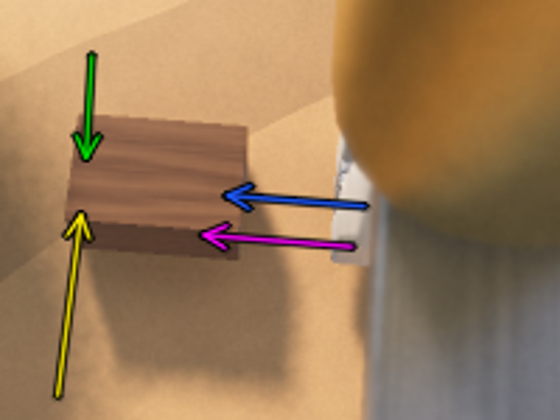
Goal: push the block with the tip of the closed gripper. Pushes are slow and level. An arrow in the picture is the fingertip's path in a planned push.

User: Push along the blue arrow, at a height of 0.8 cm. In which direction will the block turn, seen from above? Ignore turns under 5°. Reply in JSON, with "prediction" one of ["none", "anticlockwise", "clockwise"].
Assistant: {"prediction": "none"}
